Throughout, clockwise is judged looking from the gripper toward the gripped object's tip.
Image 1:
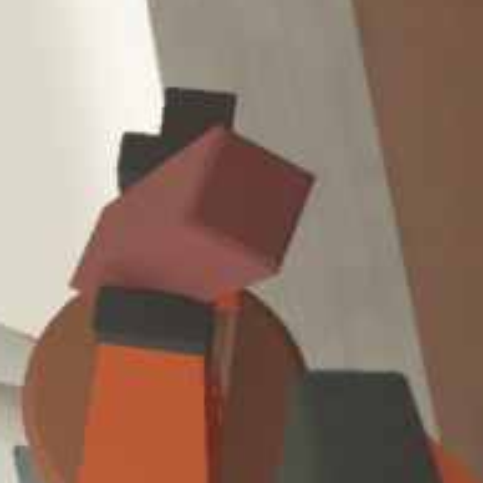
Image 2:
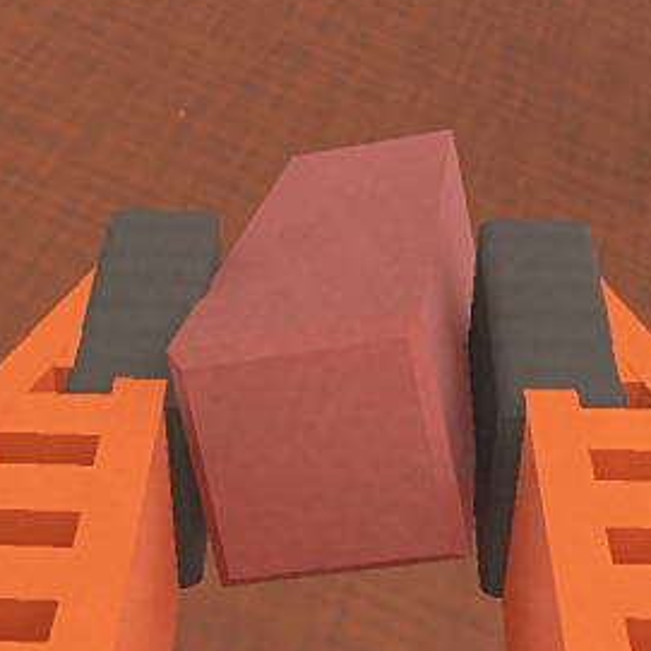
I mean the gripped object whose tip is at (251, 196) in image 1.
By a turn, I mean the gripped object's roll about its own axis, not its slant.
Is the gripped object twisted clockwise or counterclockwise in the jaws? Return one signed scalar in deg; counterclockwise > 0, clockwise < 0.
+13
